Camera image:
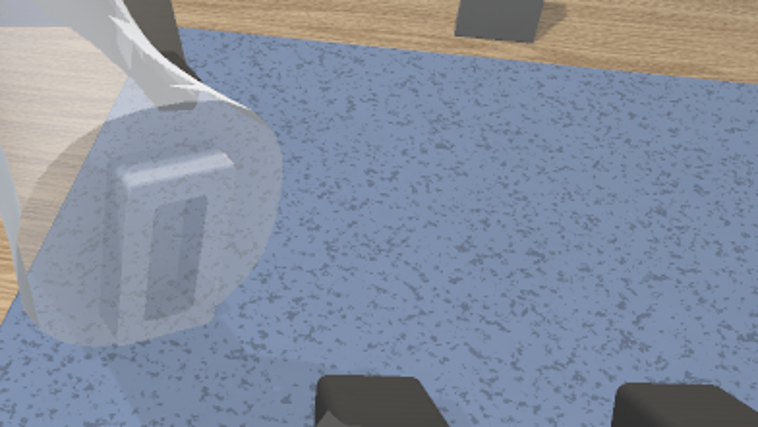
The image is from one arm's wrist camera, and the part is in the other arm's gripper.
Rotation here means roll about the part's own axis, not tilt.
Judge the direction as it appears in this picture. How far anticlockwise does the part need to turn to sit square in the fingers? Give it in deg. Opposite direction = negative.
-7.3

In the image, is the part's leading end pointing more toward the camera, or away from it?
Toward

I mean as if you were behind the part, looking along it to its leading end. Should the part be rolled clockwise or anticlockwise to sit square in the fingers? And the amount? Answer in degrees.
Anticlockwise, 7.3 degrees

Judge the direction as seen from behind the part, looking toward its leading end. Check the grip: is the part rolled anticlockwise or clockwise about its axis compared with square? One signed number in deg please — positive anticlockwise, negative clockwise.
-7.3
